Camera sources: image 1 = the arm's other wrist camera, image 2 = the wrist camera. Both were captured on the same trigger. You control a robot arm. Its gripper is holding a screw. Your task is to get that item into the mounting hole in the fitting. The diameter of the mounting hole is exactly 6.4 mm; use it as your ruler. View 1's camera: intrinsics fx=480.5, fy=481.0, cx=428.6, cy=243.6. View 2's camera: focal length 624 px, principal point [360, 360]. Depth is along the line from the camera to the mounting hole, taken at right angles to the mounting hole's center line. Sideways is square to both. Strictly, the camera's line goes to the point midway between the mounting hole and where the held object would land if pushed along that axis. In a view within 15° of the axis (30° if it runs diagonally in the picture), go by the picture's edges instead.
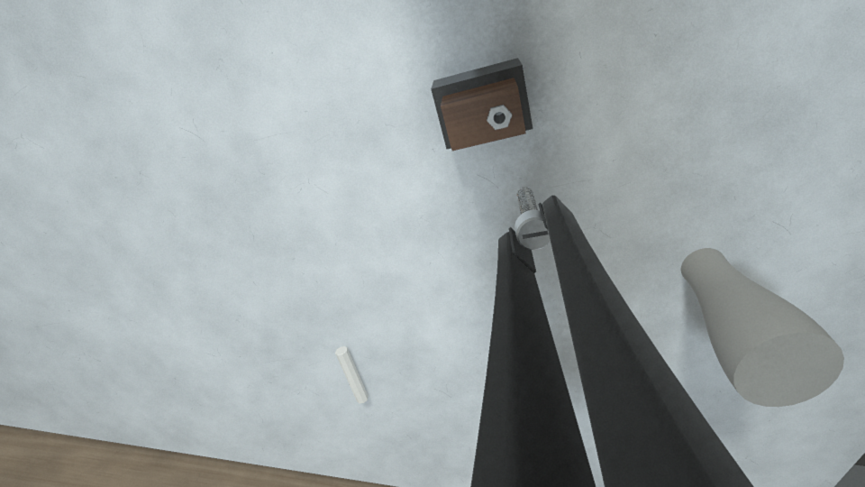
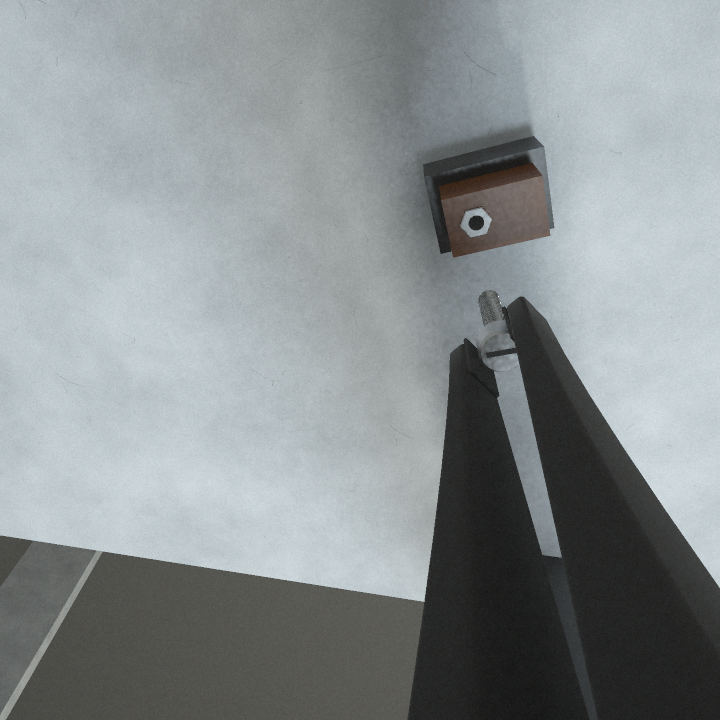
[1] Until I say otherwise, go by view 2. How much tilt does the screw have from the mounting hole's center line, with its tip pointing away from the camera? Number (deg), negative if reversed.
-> 0
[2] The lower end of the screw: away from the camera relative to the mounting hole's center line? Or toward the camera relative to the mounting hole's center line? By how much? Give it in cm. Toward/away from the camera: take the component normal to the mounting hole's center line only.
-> toward, 0.6 cm
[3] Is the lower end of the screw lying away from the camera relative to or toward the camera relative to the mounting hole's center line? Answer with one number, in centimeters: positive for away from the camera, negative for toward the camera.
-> -0.6
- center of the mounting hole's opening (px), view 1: [499, 117]
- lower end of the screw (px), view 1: [524, 193]
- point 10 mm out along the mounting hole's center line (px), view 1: [500, 123]
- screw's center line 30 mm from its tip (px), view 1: [534, 231]
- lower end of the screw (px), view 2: [488, 298]
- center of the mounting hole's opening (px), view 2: [476, 223]
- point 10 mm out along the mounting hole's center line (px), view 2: [478, 230]
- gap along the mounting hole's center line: 8.9 cm
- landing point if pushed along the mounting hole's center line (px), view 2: [465, 211]
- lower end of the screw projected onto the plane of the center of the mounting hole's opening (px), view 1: [507, 127]
